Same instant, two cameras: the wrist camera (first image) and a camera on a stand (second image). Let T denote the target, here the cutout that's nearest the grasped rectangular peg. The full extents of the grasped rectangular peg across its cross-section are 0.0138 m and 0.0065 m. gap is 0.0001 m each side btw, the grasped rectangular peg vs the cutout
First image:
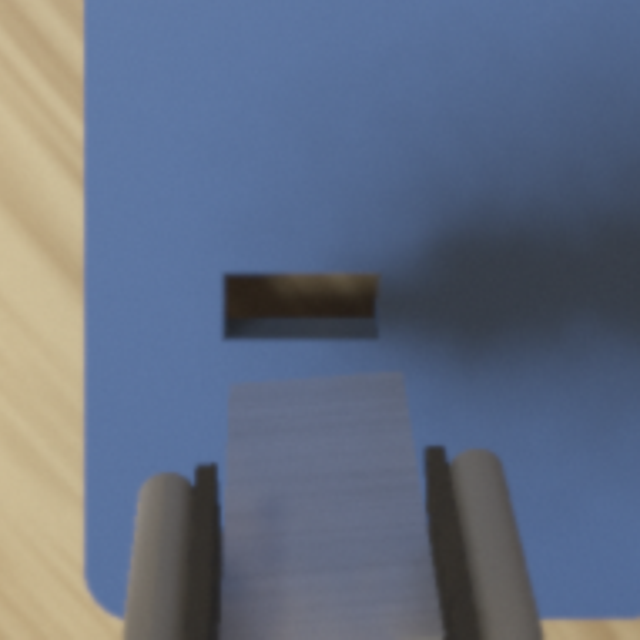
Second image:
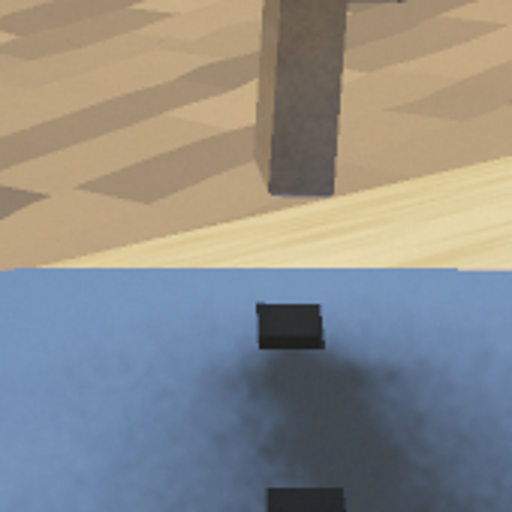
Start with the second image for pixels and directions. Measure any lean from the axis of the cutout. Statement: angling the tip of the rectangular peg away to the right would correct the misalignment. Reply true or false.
true
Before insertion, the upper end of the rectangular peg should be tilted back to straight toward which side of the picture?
Left
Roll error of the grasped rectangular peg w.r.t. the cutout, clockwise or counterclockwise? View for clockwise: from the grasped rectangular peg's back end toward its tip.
counterclockwise
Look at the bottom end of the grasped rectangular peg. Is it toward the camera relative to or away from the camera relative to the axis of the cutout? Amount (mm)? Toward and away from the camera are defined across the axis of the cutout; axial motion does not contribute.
toward, 0.8 mm
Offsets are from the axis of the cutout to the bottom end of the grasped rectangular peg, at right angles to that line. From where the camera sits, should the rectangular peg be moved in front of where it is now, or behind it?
behind
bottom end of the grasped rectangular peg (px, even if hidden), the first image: (318, 411)
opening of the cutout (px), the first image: (301, 306)
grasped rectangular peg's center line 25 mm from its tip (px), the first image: (330, 615)
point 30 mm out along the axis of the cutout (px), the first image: (315, 525)
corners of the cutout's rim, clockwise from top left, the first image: (223, 272), (381, 273), (378, 340), (221, 340)
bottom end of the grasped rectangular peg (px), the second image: (292, 179)
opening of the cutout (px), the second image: (289, 325)
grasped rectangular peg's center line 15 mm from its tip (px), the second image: (302, 34)
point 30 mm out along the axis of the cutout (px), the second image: (293, 41)
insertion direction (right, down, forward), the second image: [0.02, 0.95, 0.30]
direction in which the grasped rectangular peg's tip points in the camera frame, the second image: [-0.03, 0.96, 0.29]
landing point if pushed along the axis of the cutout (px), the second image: (290, 328)
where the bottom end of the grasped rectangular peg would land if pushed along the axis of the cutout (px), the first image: (310, 306)
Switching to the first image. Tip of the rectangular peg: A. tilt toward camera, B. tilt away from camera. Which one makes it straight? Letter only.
A
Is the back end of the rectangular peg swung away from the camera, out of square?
No
